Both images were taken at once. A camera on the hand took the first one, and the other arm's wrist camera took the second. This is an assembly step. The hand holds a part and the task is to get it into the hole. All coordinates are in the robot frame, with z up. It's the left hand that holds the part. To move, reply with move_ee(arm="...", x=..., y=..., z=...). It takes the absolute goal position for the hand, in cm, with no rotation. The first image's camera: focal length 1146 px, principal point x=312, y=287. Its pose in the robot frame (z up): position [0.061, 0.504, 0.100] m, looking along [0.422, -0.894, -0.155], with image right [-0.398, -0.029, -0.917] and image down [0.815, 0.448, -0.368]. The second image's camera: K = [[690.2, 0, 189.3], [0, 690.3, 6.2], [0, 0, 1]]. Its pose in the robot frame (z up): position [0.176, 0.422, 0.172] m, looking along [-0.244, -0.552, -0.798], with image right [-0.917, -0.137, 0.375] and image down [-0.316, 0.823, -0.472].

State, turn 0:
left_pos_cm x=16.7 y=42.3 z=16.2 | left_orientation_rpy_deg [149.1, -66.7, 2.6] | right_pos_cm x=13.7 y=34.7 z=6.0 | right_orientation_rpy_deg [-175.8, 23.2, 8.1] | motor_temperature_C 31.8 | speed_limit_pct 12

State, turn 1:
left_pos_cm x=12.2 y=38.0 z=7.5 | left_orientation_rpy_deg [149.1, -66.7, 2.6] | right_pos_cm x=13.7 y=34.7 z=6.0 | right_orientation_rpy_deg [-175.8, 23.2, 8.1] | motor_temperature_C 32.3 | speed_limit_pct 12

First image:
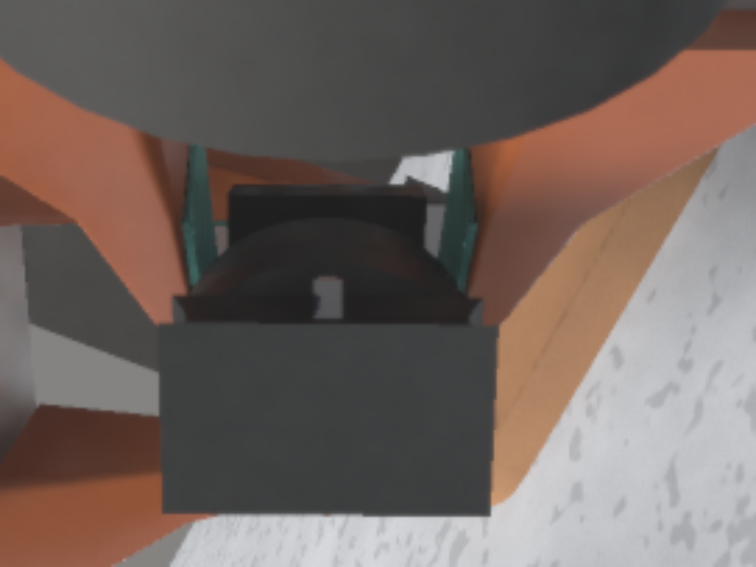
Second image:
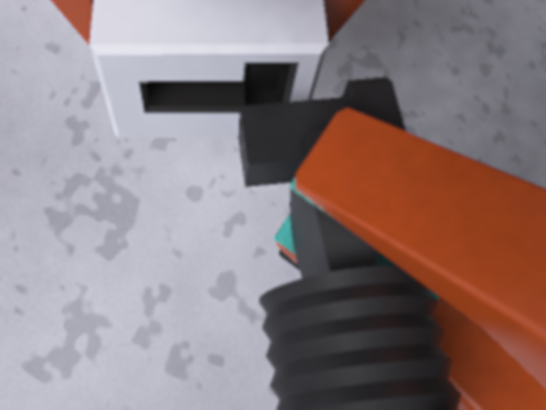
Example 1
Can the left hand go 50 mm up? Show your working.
Now at x=12.2 y=38.0 z=7.5
Move by x=0.0 y=0.0 z=5.0
x: 12.2 + 0.0 = 12.2
y: 38.0 + 0.0 = 38.0
z: 7.5 + 5.0 = 12.5
Final answer: move_ee(arm="left", x=12.2, y=38.0, z=12.5)
